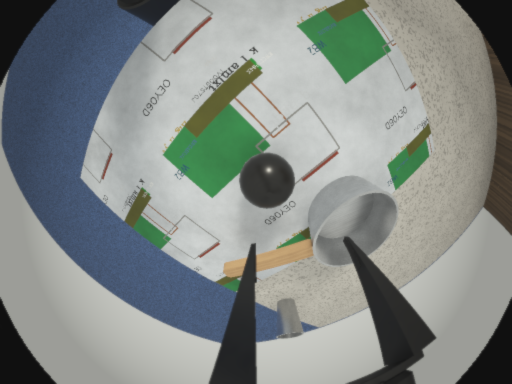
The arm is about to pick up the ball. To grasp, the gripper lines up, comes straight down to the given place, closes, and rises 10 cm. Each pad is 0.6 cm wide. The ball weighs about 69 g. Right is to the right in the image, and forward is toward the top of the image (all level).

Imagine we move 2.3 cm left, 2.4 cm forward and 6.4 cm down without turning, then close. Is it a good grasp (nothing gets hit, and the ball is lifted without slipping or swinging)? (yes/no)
yes

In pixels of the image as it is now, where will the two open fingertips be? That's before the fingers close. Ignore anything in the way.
(232, 183) and (305, 182)

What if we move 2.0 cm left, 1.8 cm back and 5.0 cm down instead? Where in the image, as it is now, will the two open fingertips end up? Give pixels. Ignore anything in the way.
(236, 223) and (305, 220)

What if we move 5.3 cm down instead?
(255, 208) and (324, 205)

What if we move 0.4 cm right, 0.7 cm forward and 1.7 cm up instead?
(262, 256) and (358, 246)

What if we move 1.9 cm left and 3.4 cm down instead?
(235, 219) and (313, 216)

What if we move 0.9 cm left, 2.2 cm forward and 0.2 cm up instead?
(243, 226) and (342, 221)

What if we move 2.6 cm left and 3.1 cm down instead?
(228, 221) and (308, 218)

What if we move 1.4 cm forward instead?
(256, 232) and (348, 226)

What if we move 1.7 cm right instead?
(277, 244) and (359, 236)
